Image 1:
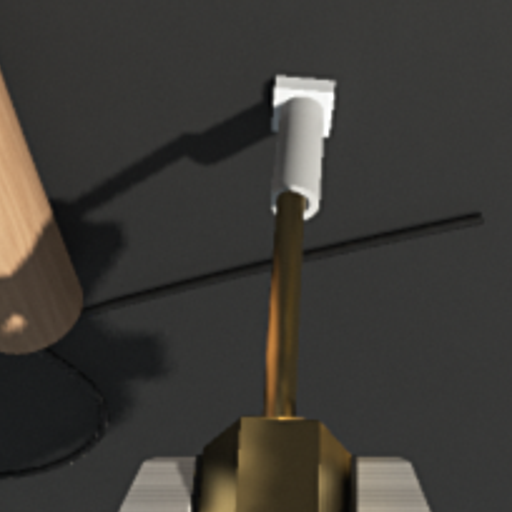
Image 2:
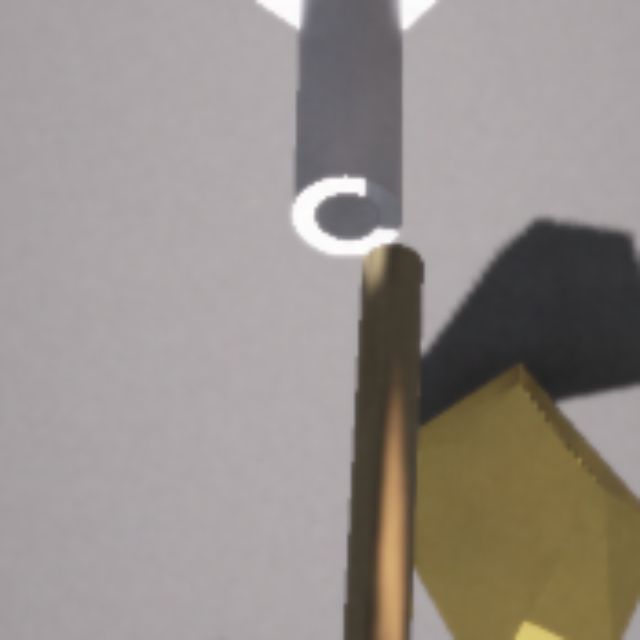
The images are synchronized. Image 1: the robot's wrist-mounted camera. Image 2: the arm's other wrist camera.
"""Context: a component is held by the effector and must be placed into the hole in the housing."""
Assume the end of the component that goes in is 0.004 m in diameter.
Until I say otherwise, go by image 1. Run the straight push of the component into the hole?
No. Shift the component 0.6 mm right and 3.3 mm away from the camera. Then slide it straight in.

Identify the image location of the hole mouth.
(294, 203)

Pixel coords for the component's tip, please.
(290, 197)

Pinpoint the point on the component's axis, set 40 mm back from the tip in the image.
(277, 444)

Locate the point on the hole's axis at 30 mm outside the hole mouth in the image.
(282, 372)

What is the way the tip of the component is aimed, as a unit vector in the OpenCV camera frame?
[0.00, -0.87, 0.49]

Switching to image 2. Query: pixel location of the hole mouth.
(347, 217)

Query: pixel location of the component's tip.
(393, 260)

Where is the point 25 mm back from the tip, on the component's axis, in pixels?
(380, 574)

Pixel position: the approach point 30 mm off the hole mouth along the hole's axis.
(342, 599)

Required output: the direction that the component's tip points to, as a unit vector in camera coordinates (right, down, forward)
[0.00, -0.87, 0.49]

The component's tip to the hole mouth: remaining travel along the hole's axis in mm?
2.2 mm

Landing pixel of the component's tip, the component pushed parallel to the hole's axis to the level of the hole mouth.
(393, 235)

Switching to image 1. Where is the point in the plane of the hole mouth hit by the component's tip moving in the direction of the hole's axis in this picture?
(291, 187)

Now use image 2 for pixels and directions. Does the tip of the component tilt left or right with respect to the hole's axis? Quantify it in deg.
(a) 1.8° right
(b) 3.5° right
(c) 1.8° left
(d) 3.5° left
a

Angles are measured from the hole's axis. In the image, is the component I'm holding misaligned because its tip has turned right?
Yes
